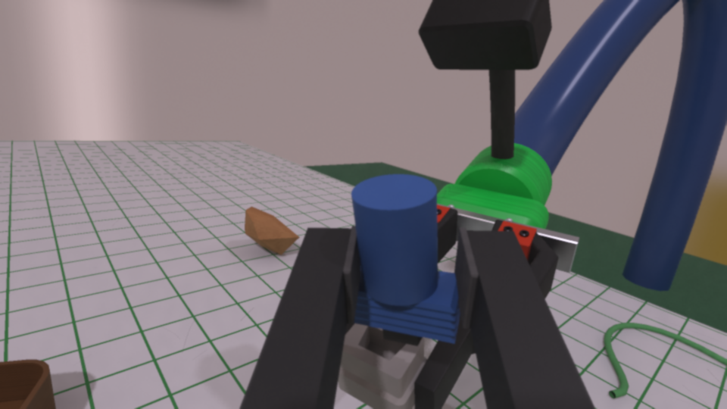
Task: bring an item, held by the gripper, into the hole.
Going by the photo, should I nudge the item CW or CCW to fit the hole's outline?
Nudge it 13° CW.
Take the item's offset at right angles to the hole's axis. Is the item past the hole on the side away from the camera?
No
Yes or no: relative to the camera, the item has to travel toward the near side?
No
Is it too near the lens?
Yes
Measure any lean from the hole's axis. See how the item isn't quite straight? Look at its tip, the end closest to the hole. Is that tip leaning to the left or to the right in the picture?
Right
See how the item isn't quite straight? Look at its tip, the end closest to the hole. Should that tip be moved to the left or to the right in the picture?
Left
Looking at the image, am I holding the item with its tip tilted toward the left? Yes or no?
No
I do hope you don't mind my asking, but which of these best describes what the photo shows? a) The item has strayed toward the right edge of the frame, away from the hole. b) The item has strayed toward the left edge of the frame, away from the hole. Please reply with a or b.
a
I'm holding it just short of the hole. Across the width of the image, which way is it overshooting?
To the right.
